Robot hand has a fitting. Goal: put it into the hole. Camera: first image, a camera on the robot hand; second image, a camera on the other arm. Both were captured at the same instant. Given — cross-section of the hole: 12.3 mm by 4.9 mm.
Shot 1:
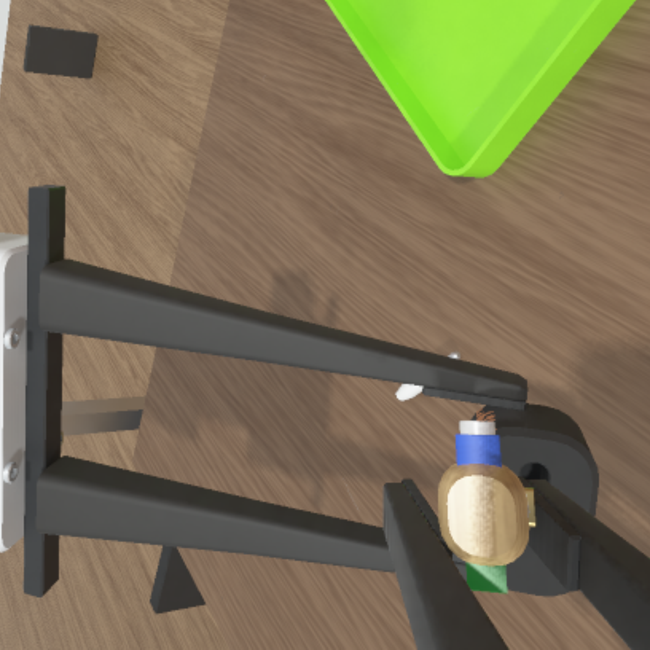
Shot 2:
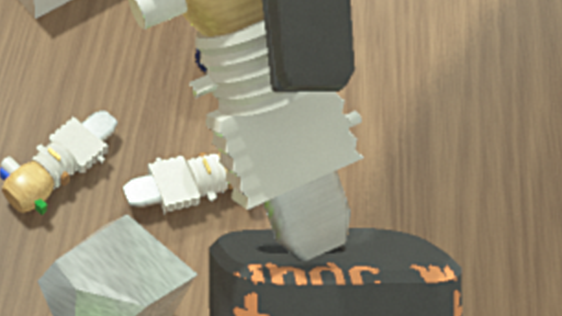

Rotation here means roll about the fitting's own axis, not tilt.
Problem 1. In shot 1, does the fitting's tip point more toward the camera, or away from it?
away
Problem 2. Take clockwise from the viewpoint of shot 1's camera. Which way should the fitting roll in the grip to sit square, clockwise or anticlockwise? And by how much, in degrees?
2.9 degrees anticlockwise
